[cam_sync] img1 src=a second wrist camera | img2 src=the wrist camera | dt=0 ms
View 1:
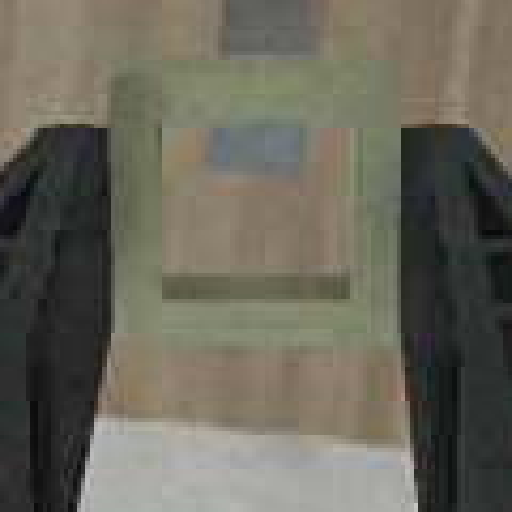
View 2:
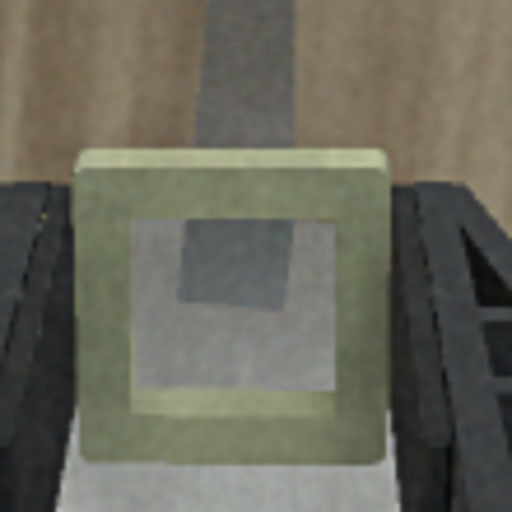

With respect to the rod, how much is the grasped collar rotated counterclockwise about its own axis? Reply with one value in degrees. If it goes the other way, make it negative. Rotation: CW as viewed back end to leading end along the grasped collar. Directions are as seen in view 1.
+6.6
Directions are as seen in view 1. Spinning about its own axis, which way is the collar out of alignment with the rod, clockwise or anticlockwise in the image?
It's out anticlockwise.
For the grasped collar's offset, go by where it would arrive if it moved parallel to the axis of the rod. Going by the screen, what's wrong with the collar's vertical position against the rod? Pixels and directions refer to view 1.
It's low
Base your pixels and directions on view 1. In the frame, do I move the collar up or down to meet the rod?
up
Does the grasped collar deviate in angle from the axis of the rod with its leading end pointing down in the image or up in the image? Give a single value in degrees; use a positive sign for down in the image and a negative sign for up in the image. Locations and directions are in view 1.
-3.5
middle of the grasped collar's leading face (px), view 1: (256, 188)
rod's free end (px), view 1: (259, 126)
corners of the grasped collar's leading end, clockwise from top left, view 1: (111, 53), (399, 52), (395, 318), (118, 319)
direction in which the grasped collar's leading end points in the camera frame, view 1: [-0.01, -0.36, 0.93]
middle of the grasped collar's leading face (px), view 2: (233, 295)
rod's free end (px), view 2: (236, 256)
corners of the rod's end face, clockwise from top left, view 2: (187, 200), (296, 211), (283, 312), (176, 300)
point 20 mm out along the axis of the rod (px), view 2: (228, 387)
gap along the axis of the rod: 10.1 mm
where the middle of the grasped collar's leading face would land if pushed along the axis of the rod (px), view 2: (237, 234)
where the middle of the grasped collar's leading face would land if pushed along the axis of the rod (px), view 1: (258, 147)
